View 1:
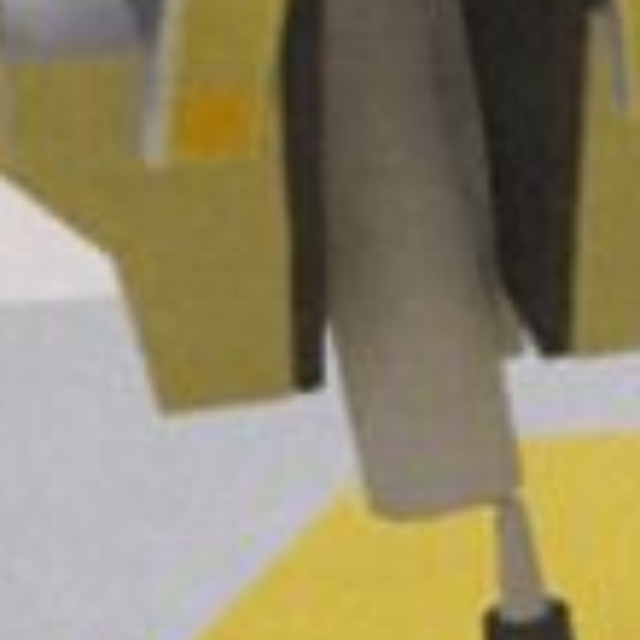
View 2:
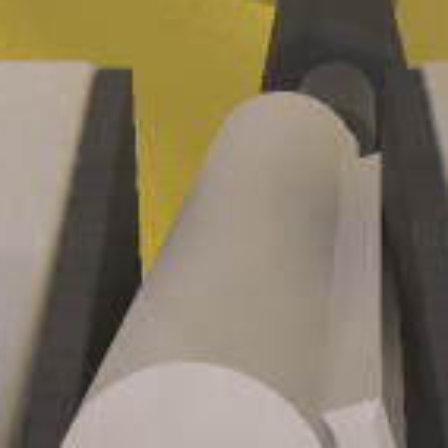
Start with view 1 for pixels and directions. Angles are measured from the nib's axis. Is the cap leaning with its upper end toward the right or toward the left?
Its upper end is leaning toward the left.

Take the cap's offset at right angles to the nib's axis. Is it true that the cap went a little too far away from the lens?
Yes

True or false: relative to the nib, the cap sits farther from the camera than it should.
True

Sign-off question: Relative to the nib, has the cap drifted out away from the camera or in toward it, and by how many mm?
Out away from the camera, 1 mm

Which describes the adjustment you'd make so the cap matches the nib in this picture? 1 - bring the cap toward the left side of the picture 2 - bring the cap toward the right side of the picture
2

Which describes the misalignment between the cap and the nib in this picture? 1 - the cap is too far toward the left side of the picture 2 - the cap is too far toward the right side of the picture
1

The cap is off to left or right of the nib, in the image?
Left

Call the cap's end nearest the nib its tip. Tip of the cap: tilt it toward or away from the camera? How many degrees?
Away, 3°

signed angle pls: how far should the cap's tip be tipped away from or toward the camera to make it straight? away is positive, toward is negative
+3°
